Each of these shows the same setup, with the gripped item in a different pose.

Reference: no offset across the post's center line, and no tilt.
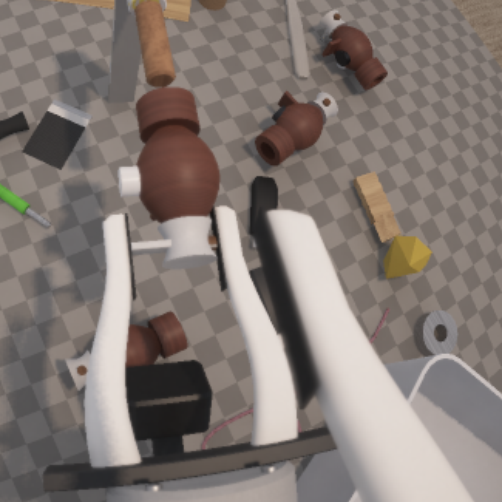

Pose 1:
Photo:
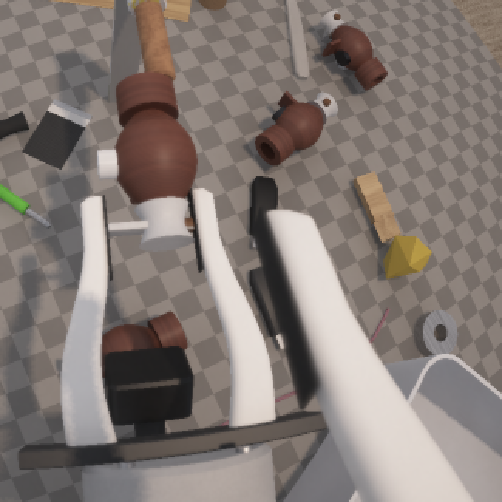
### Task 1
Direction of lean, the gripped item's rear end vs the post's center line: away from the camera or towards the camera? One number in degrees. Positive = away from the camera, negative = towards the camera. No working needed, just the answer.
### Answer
0
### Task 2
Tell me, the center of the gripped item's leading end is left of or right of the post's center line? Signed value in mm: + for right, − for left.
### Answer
-7
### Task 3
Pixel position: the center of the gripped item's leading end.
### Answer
(144, 88)
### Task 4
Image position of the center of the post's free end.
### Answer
(161, 81)

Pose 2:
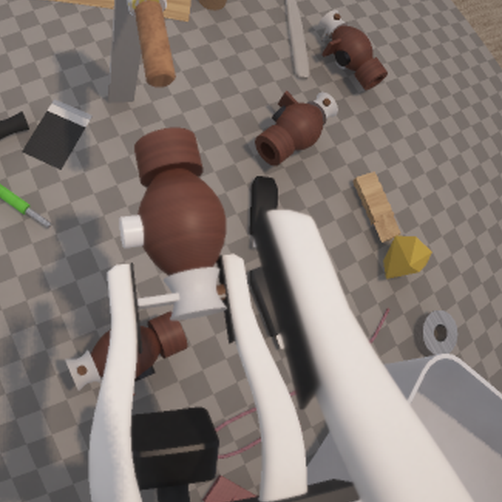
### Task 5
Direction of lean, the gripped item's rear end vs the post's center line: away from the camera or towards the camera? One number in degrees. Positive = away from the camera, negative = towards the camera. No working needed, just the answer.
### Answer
+1
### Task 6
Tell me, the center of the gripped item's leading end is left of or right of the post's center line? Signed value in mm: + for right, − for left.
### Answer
-3
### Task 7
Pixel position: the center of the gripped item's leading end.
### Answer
(164, 142)
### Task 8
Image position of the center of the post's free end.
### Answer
(161, 81)

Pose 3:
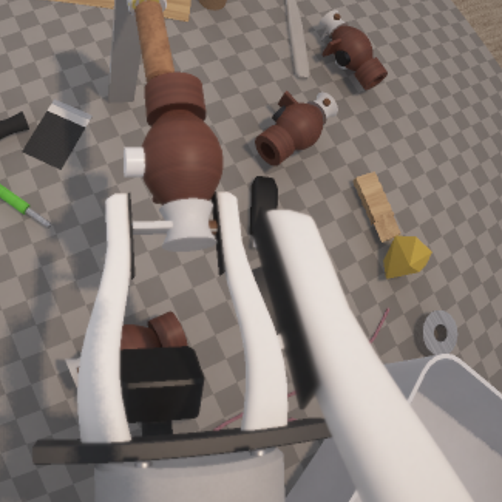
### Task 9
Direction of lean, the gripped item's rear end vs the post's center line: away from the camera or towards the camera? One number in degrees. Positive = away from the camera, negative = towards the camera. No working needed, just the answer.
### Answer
0
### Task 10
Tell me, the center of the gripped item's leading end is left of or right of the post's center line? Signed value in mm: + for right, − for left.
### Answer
+4
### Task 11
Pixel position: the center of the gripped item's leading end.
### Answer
(173, 87)
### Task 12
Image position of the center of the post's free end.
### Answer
(161, 81)

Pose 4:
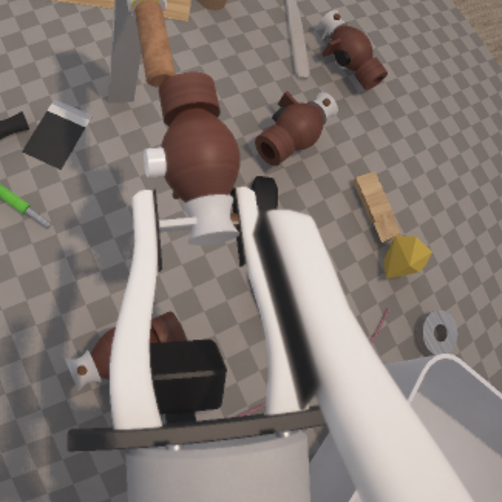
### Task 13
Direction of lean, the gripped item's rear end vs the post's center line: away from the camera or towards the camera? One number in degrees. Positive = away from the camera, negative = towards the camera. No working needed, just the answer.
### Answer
+3
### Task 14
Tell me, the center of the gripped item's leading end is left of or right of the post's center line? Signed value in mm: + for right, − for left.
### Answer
+9
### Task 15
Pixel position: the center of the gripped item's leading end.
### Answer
(186, 86)
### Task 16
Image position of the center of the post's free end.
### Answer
(161, 81)
